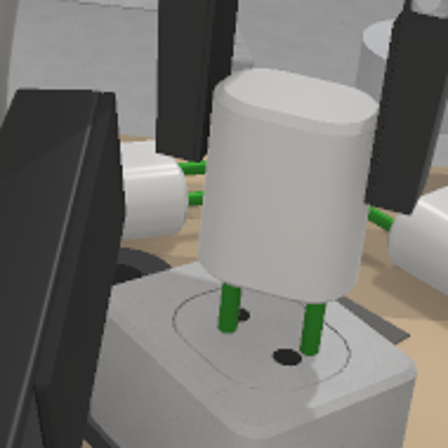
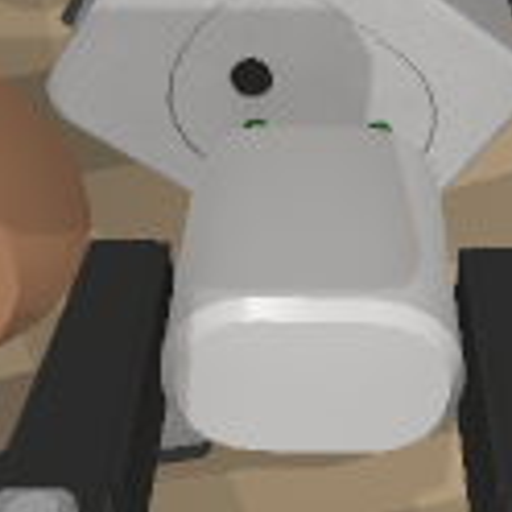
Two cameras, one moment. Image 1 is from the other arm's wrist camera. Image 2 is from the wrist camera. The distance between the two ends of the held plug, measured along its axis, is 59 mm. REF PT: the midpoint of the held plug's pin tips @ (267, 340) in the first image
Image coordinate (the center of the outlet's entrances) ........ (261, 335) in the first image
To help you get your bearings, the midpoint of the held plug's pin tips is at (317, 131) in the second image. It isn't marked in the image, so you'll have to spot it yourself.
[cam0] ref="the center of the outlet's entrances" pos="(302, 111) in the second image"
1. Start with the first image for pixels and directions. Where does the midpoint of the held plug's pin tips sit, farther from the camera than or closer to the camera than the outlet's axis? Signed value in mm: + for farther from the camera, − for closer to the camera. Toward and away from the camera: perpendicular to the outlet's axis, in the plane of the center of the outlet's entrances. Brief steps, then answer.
The first image: tip at (267, 340), outlet at (261, 335)
The second image: tip at (317, 131), outlet at (302, 111)
Let g be the gap along the axis, d the offset away from the first image's camera, and s the offset to the right in the first image
s ≈ 1.7 mm
In the first image it looks -1.0 mm out along the axis: 0.83 g + 0.56 d = -1.0
In the second image it looks 2.9 mm out along the axis: 0.47 g - 0.85 d - 0.23 s = 2.9
Solving: g = 1.0 mm, d = -3.3 mm
=> -3.3
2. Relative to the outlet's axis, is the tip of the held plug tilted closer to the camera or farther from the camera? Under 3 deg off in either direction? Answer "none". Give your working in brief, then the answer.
Tip at (267, 340)
50 mm back along its center line: (294, 136)
If it were straight, that would be at (294, 136)
The difference has a component of 0.0 px farther from the camera
At about 2.11 px/mm, that's 0.0 / 2.11 = 0.0 mm
Its tail end leans asin(0.0 / 50) = 0° that way
=> none
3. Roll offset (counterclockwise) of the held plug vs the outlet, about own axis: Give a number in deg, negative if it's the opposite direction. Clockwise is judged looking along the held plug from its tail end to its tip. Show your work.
Across its tip, its midline runs from (218, 327) to (318, 354)
Matched to the outlet, that would run from (236, 314) to (300, 368)
So it's rolled about 35° counterclockwise
=> 35
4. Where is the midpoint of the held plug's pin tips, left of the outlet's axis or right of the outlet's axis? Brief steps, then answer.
Tip at (267, 340), outlet at (261, 335)
Gap along the axis ≈ 1.0 mm
Pushed straight in, it lands at (267, 344)
Its miss has a component of 7.5 px right
Scale that way ≈ 4.52 px/mm
Offset = 7.5 / 4.52 = 1.7 mm
=> Right
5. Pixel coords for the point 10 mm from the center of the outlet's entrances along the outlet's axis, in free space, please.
(265, 297)
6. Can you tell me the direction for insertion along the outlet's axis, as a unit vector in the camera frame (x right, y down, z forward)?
[-0.13, 0.88, 0.46]
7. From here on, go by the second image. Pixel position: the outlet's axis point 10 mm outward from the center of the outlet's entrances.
(301, 144)
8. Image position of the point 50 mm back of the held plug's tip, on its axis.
(313, 337)
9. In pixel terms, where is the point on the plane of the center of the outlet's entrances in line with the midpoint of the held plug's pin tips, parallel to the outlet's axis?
(317, 127)
